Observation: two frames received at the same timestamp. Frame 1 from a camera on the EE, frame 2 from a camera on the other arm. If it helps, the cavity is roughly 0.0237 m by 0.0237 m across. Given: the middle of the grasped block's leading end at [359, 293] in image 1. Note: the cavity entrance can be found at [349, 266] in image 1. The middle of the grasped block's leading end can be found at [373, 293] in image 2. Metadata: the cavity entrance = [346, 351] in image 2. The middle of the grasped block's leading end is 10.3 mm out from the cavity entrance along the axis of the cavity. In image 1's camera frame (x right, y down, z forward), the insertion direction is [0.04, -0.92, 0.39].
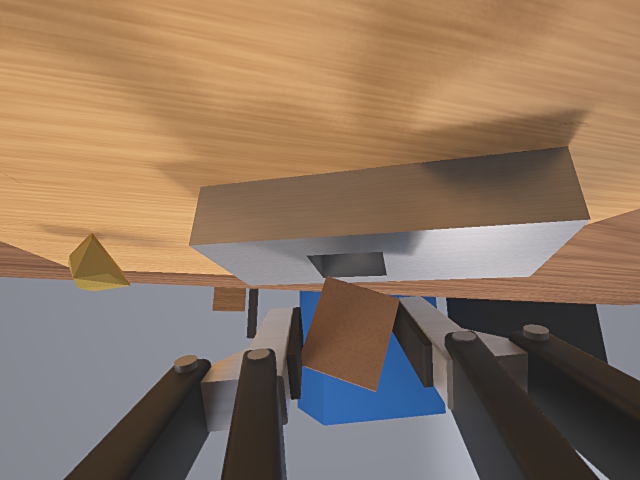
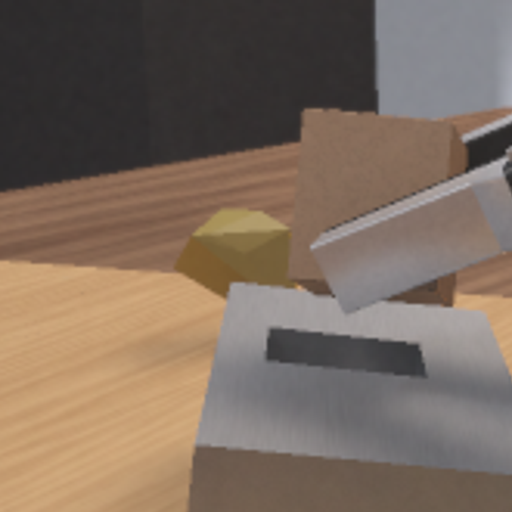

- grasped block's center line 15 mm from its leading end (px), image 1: [346, 340]
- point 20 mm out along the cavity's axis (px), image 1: [349, 326]
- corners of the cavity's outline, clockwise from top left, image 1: [306, 255], [382, 251], [387, 275], [323, 277]
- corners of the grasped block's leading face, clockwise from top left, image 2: [287, 278], [436, 291], [453, 307], [314, 295]
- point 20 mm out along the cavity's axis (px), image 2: [361, 224]
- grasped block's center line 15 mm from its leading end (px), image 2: [382, 196]
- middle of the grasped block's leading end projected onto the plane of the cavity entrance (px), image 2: [365, 359]
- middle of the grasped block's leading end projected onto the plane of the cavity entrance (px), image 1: [359, 262]
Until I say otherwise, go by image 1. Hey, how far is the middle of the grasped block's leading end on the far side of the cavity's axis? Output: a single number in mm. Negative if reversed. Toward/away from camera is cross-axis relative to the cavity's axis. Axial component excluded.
-3.4
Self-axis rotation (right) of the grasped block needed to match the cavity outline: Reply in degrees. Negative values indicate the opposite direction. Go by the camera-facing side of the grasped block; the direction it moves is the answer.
-12
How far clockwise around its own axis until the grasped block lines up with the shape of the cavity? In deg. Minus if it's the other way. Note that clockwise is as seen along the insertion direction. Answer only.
-12
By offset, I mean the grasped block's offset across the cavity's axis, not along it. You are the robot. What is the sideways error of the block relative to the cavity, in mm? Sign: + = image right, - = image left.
+3.4 mm
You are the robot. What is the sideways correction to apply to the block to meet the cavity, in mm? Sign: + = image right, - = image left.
-3.4 mm
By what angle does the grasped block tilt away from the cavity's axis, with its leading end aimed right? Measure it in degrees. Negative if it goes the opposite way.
16
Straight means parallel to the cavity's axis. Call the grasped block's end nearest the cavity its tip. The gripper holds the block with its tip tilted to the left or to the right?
The tip is tilted to the right.
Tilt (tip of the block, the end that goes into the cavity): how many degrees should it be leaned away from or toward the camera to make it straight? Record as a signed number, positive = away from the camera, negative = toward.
3°
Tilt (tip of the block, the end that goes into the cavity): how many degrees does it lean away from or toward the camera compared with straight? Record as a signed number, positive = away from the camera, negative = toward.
-3°
